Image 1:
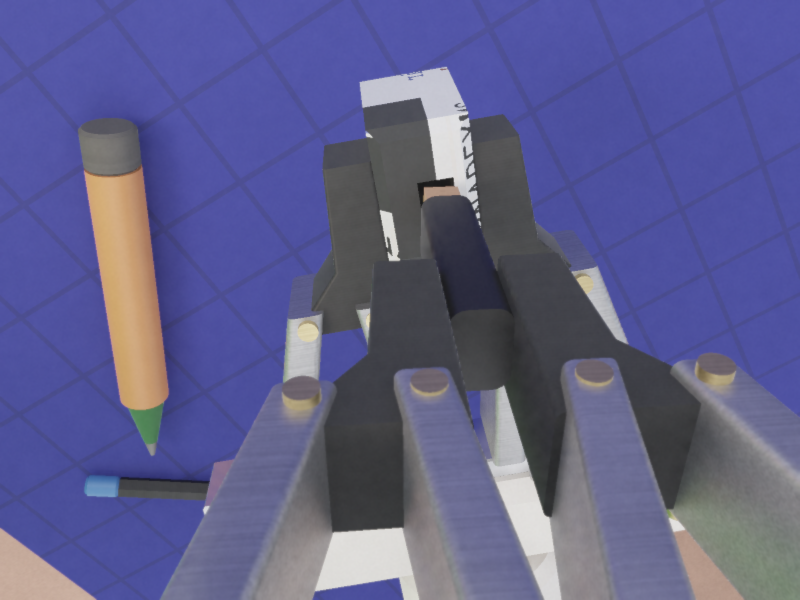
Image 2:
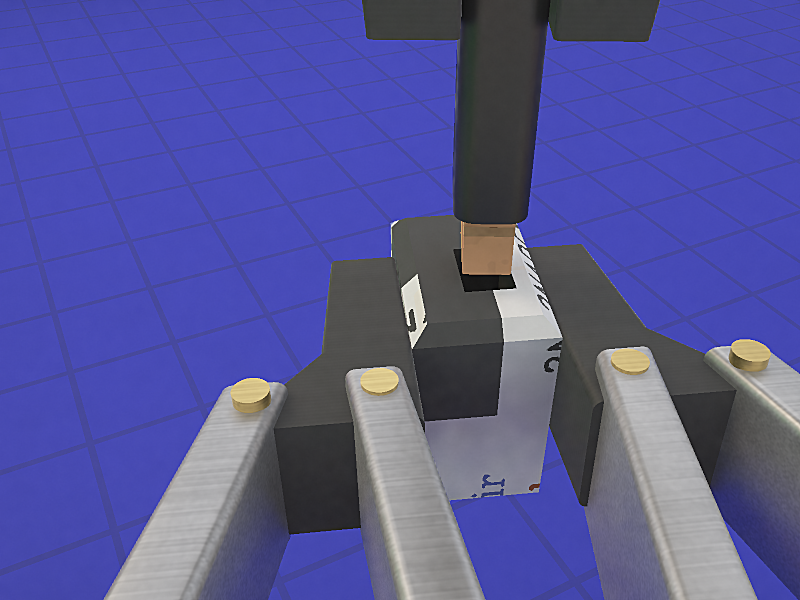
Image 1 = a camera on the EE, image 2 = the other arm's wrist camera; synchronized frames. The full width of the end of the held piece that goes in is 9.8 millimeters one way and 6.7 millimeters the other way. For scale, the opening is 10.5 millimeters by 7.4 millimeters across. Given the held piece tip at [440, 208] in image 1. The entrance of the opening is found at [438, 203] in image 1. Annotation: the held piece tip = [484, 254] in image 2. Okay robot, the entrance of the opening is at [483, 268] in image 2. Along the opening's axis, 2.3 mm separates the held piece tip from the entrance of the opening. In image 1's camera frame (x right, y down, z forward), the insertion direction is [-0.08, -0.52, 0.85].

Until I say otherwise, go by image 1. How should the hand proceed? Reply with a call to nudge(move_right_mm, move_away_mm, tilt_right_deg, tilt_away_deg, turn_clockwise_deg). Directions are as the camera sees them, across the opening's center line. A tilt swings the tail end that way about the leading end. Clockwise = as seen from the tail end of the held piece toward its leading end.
nudge(0.0, 0.0, 0, 0, -8)
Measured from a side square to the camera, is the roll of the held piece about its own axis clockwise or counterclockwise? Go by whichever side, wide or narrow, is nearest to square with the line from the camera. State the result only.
Clockwise
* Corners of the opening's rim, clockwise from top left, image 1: [417, 183], [453, 176], [459, 223], [424, 229]
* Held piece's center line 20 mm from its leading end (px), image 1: [453, 256]
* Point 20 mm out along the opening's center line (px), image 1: [451, 250]
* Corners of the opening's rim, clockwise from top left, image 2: [452, 249], [501, 245], [517, 288], [464, 292]
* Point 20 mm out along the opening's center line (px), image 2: [492, 142]
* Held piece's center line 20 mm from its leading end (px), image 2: [493, 125]
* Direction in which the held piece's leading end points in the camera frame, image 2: [0.01, 0.78, 0.62]
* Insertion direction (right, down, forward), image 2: [0.01, 0.78, 0.62]
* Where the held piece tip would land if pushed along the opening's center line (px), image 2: [483, 268]
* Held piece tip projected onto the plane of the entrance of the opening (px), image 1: [438, 203]
